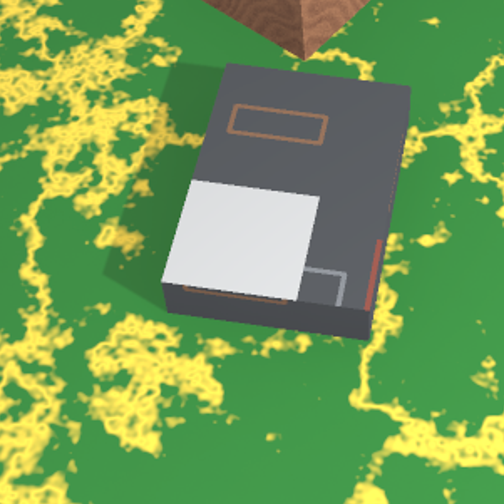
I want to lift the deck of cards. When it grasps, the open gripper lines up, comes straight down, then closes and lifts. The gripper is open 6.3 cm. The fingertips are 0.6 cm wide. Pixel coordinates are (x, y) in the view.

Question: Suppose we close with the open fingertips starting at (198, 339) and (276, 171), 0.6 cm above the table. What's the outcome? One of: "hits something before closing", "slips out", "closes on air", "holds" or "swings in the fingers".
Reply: hits something before closing
